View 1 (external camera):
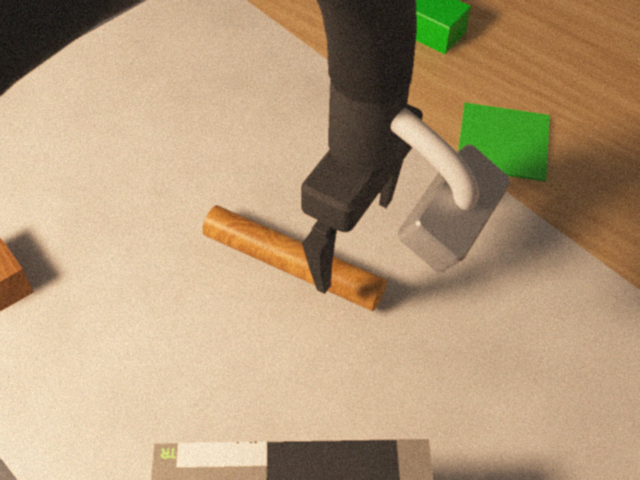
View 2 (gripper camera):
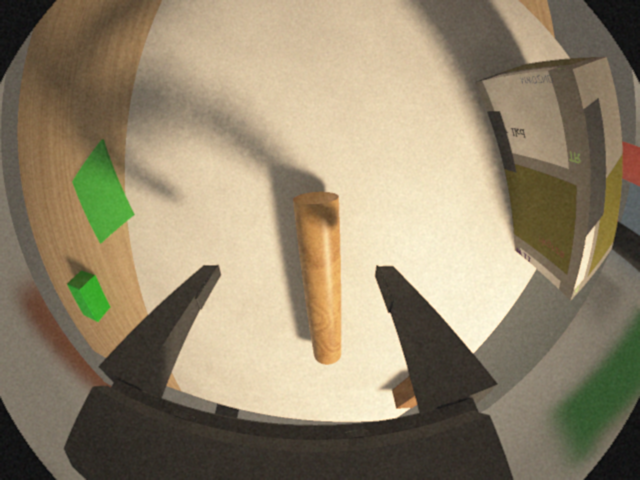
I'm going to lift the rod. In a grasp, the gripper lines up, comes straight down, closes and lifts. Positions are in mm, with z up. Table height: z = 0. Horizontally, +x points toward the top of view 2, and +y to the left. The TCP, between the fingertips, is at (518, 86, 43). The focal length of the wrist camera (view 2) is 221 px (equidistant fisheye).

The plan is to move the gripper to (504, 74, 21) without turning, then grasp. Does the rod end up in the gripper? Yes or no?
No

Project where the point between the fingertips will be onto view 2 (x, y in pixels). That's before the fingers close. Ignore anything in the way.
(320, 270)
